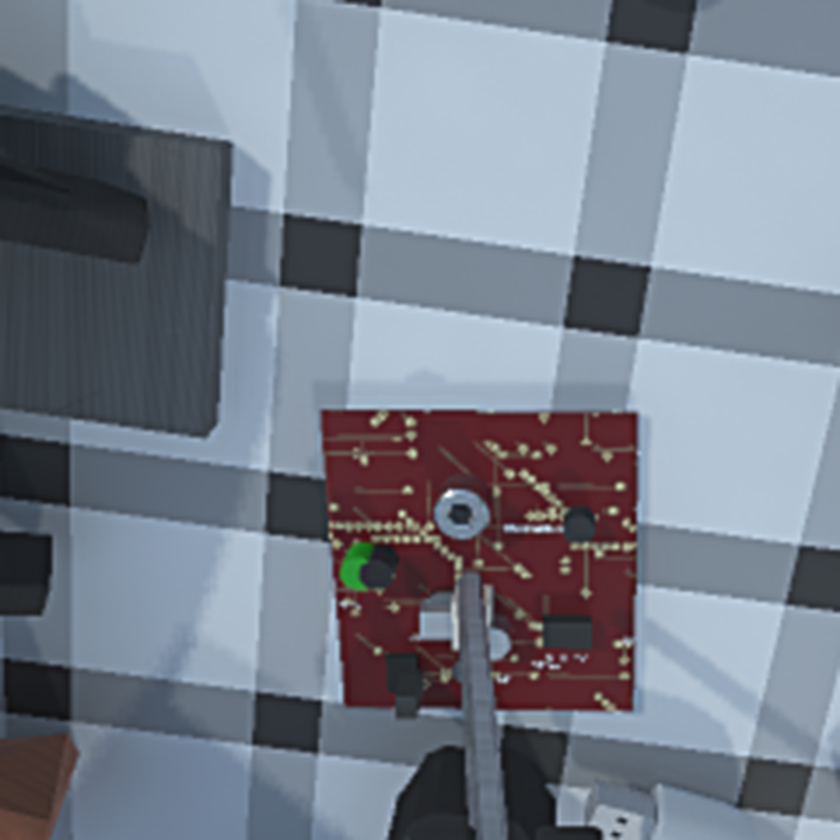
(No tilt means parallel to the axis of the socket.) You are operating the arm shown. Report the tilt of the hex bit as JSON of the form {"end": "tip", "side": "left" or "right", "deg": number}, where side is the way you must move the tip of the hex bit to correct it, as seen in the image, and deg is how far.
{"end": "tip", "side": "right", "deg": 9}

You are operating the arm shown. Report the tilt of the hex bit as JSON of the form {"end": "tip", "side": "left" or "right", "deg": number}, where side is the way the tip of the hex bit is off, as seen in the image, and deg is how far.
{"end": "tip", "side": "left", "deg": 9}

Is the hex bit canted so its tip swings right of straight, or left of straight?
Left

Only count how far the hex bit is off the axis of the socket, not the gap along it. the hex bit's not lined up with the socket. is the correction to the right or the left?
to the left
